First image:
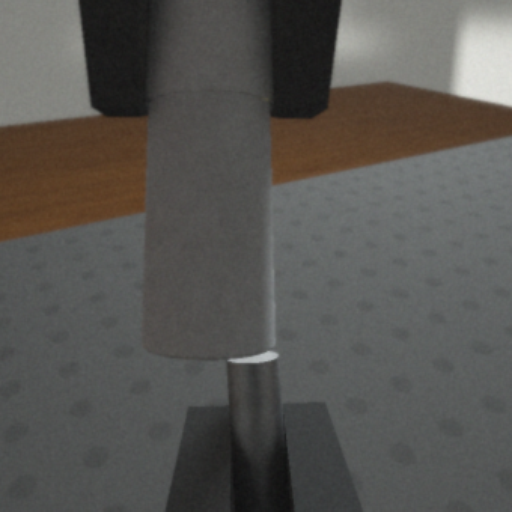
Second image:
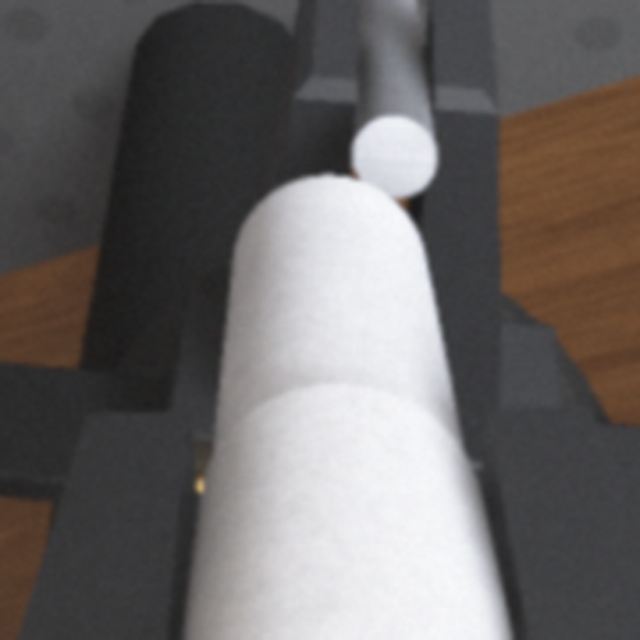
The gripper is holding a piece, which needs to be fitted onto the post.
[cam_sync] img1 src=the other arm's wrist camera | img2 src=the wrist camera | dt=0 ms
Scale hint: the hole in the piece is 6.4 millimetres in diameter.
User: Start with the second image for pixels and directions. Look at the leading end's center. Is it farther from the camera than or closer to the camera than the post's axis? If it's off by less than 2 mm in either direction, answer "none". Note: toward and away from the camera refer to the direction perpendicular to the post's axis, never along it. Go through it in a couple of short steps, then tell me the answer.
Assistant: The second image: leading end at [329, 267], post at [394, 157]
The first image: leading end at [208, 344], post at [252, 356]
Let g be the gap along the axis, d the offset away from the second image's camera, and s the offset to the right in the second image
s ≈ -4.5 mm
In the second image it looks 7.3 mm out along the axis: 0.4 g + 0.92 d + 0.06 s = 7.3
In the first image it looks 1.3 mm out along the axis: 0.98 g - 0.22 d + 0.01 s = 1.3
Solving: g = 2.9 mm, d = 7.0 mm
=> farther

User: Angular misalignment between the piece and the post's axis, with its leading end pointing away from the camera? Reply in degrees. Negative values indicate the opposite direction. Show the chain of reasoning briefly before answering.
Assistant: Leading end at [329, 267]
30 mm back along its center line: [344, 607]
If it were straight, that would be at [305, 605]
The difference has a component of 1.4 px closer to the camera
At about 20.91 px/mm, that's 1.4 / 20.91 = 0.1 mm
Its back end leans asin(0.1 / 30) = 0° that way
=> 0

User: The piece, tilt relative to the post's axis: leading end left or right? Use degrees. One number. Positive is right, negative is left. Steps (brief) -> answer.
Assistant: Leading end at [329, 267]
30 mm back along its center line: [344, 607]
If it were straight, that would be at [305, 605]
The difference has a component of 39.5 px right
At about 22.15 px/mm, that's 39.5 / 22.15 = 1.8 mm
Its back end leans asin(1.8 / 30) = 3° that way, so its leading end points left
=> -3
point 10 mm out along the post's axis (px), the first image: [245, 265]
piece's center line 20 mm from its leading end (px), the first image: [209, 149]
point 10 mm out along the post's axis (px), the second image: [397, 223]
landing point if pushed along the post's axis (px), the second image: [330, 247]
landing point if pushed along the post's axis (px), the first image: [210, 375]
